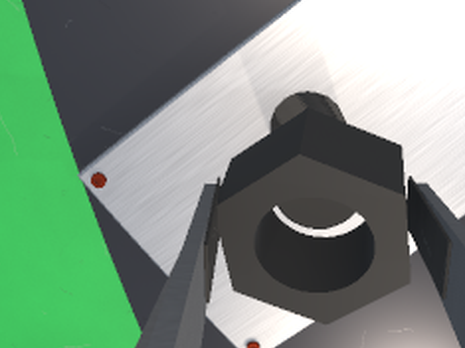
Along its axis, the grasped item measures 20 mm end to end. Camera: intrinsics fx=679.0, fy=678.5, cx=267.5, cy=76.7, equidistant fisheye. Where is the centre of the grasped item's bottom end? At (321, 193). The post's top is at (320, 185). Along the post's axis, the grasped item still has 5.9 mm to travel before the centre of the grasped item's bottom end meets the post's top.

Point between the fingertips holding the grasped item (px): (314, 201)
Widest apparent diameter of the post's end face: 91 px
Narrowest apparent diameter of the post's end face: 84 px
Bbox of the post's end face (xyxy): [274, 142, 365, 227]
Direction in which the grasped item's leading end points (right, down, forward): [0.14, -0.40, 0.91]
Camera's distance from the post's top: 16.2 cm
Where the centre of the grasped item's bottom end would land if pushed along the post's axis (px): (319, 184)
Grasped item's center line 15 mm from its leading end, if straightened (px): (327, 218)
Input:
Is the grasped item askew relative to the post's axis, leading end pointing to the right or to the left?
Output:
Right
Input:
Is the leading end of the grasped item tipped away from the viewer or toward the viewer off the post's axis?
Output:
Toward
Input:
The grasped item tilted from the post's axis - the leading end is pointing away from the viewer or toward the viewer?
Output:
Toward
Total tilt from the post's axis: 15°
